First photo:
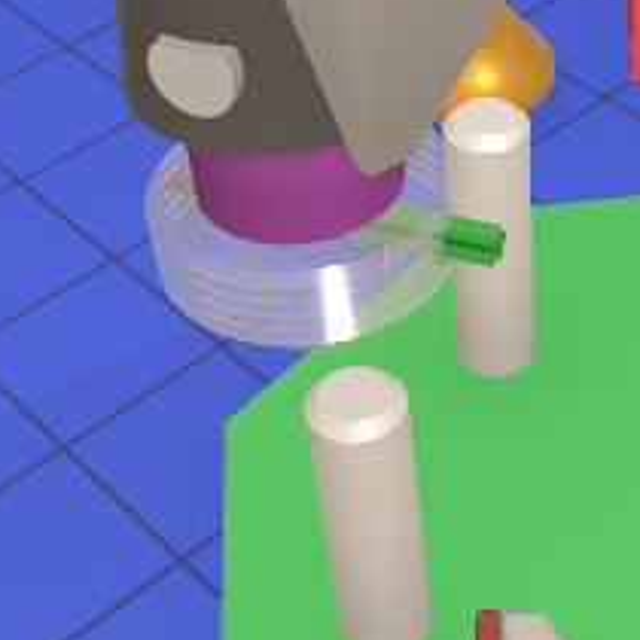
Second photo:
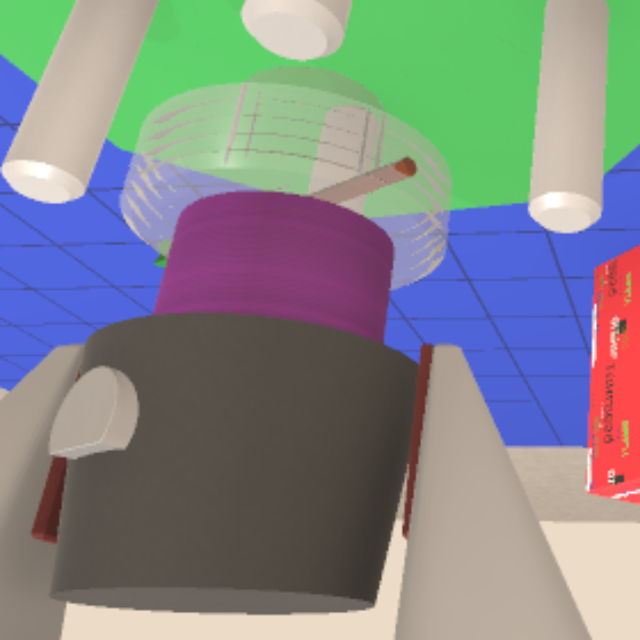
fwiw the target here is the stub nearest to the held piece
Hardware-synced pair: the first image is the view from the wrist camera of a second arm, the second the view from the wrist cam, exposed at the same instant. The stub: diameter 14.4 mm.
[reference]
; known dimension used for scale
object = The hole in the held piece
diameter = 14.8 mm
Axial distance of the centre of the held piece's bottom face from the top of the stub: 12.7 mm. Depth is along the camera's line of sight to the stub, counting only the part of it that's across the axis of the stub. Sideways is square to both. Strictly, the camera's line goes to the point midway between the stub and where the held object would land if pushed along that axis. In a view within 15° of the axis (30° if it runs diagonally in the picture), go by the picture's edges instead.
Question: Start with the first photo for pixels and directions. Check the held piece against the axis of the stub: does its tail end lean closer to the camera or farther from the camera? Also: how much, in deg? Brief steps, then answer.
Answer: If it were straight, the held piece would be seen about 47° from end-on
It's seen about 49° from end-on
Its tail end leans 49 - 47 = 2° farther from the camera, so its leading end points closer to the camera
So: 2° farther
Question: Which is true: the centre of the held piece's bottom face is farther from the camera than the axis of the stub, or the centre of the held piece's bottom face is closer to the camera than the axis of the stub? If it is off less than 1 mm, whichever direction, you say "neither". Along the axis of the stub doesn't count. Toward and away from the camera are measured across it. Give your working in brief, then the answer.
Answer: The first photo: leading end at [319, 303], stub at [354, 393]
The second photo: leading end at [314, 108], stub at [290, 36]
Let g be the gap along the axis, d the offset away from the first photo's camera, and s the offset to the right in the first photo
s ≈ -2.9 mm
In the first photo it looks 12.6 mm out along the axis: 0.69 g + 0.73 d + 0.01 s = 12.6
In the second photo it looks 5.5 mm across the axis (right is positive): 1.0 d - 0.03 s = 5.5
Solving: g = 12.6 mm, d = 5.4 mm
So: Farther
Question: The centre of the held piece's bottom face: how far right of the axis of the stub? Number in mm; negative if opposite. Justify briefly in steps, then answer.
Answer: Leading end at [319, 303], stub at [354, 393]
Gap along the axis ≈ 12.7 mm
Pushed straight on, it lands at [329, 369]
Its miss has a component of 21.0 px left
Scale that way ≈ 7.25 px/mm
Offset = 21.0 / 7.25 = 2.9 mm
So: -2.9
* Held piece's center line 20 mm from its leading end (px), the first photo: [301, 182]
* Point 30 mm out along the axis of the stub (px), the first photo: [331, 227]
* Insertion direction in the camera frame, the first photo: [0.05, 0.69, 0.72]
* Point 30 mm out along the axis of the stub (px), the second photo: [240, 216]
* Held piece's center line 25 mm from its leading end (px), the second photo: [283, 273]
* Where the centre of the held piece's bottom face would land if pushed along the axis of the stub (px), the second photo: [331, 37]
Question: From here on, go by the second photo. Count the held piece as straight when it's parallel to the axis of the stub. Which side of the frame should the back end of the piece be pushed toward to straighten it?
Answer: Left
